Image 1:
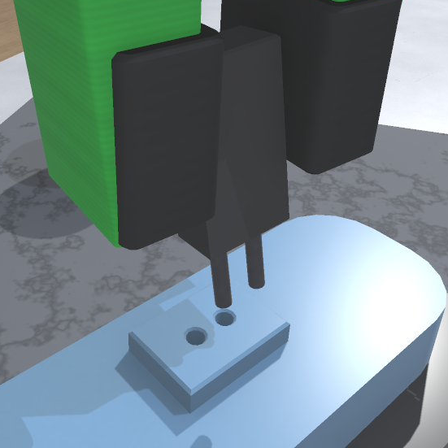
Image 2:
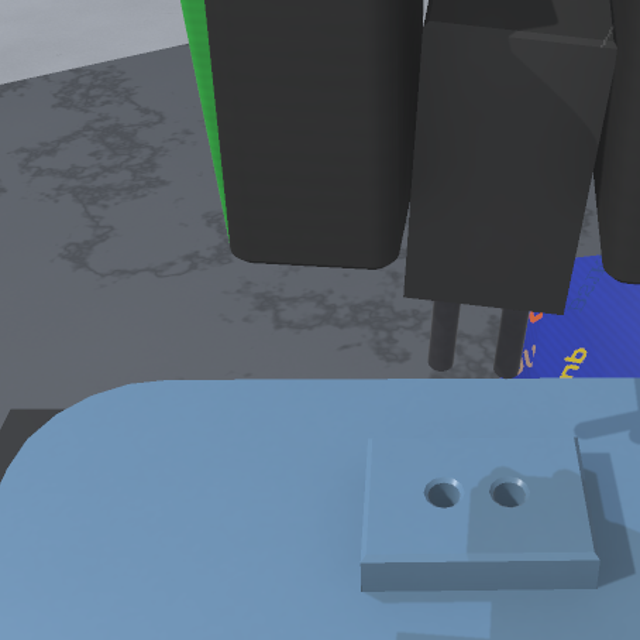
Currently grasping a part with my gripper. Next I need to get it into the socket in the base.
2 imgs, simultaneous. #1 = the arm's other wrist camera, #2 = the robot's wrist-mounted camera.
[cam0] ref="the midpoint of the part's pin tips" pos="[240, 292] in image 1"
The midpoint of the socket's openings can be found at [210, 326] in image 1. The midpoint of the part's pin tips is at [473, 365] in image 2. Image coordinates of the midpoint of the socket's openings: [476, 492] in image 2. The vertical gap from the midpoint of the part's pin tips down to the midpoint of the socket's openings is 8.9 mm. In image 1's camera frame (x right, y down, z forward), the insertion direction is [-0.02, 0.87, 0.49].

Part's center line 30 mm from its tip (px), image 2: [520, 22]
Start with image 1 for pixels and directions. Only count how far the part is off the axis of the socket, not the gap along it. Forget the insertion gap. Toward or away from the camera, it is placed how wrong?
Too much toward the camera
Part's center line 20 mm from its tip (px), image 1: [226, 143]
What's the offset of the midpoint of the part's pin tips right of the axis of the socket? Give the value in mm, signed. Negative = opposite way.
+3.5
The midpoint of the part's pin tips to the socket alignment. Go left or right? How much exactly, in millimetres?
Left, 3.5 mm
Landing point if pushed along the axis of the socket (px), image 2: [470, 449]
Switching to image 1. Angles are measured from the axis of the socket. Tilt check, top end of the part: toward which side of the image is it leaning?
Left
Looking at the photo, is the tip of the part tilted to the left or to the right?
To the right.
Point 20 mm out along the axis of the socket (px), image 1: [216, 200]
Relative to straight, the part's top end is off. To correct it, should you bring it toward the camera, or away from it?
toward
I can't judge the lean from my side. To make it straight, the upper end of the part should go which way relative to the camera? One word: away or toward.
toward
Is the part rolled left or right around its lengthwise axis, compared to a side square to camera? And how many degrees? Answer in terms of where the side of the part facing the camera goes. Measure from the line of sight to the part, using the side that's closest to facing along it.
Right, 36°
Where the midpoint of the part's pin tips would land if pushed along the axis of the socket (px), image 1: [236, 345]
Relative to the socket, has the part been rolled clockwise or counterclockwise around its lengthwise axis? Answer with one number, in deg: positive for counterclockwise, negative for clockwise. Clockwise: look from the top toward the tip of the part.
-6
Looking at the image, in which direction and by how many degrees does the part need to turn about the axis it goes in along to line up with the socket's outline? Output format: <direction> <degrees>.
counterclockwise 6
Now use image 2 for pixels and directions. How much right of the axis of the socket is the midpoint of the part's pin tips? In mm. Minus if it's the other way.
-0.7
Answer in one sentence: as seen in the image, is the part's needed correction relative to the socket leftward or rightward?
Its needed correction is rightward.
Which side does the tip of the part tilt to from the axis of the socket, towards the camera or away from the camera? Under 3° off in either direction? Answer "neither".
Away
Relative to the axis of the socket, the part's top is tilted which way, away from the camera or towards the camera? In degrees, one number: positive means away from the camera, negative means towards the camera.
-7
